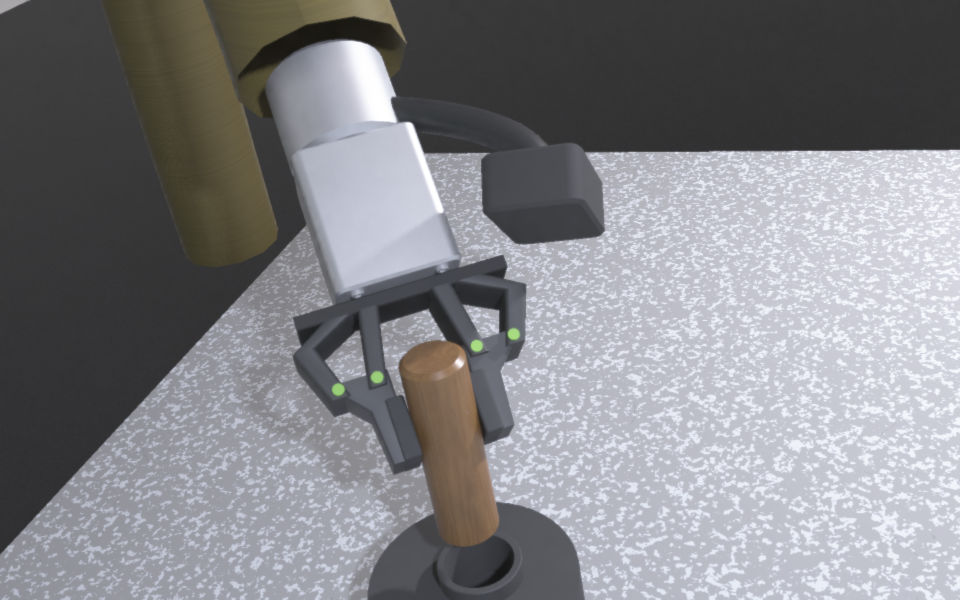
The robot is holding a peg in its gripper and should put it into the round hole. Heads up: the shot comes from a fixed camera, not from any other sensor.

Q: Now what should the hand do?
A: It's lined up and straight, so guide it straight in.
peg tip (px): (469, 527)
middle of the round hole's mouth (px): (478, 560)
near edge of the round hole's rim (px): (484, 586)
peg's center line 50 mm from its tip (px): (447, 431)
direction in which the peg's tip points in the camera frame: [0.16, 0.84, 0.52]
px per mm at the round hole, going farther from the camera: 1.8
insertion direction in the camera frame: [0.16, 0.84, 0.52]
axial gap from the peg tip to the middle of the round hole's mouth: 18 mm
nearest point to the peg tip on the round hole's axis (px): (472, 529)
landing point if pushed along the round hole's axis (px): (476, 558)
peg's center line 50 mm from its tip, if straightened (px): (447, 431)
